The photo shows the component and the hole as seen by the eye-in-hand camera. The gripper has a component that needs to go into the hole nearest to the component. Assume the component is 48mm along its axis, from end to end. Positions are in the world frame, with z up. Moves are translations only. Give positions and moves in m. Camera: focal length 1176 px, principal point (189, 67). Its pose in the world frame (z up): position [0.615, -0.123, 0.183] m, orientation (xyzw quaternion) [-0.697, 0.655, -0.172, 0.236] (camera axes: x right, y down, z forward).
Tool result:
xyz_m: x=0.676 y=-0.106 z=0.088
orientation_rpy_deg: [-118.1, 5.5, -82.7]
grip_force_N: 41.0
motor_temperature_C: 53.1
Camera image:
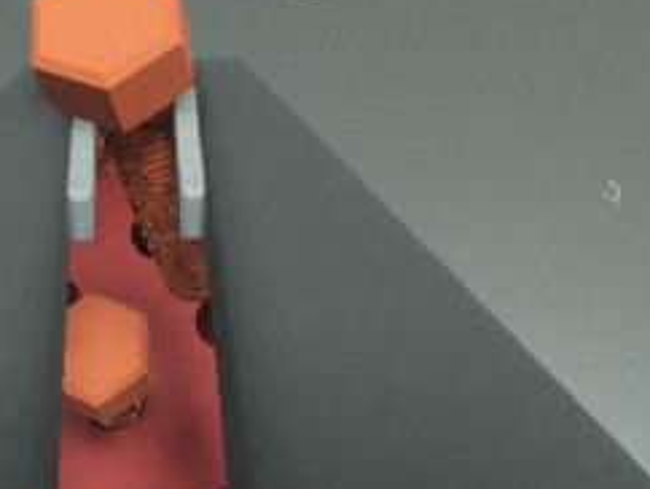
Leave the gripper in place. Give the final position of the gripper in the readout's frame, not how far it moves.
x=0.676 y=-0.106 z=0.088
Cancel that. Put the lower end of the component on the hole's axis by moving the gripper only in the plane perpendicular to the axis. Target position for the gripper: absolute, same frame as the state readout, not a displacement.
x=0.681 y=-0.108 z=0.088
